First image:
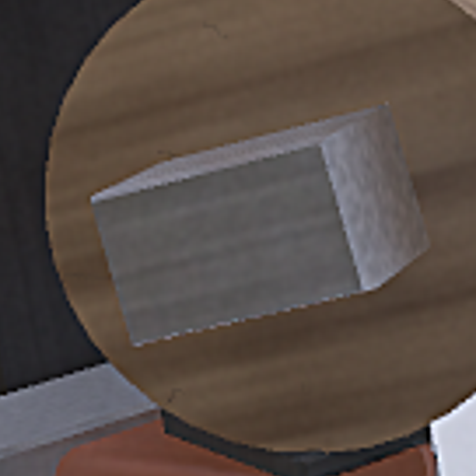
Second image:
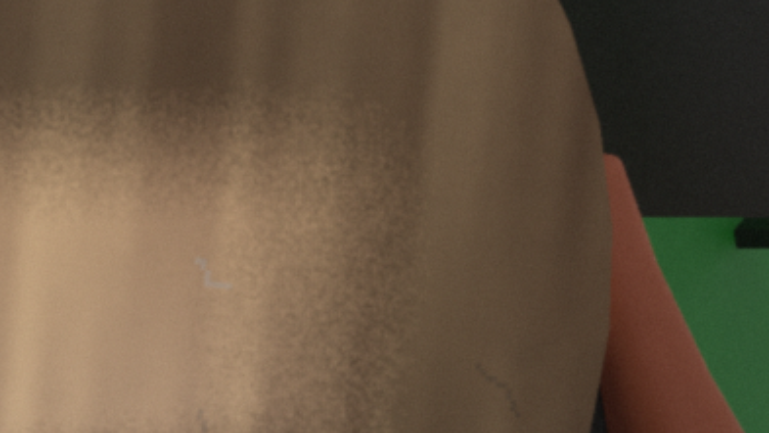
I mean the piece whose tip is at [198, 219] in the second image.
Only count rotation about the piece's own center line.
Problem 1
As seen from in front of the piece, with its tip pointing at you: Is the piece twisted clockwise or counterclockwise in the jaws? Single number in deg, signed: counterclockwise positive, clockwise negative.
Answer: +6
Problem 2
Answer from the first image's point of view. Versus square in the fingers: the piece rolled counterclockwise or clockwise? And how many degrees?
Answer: 6° counterclockwise
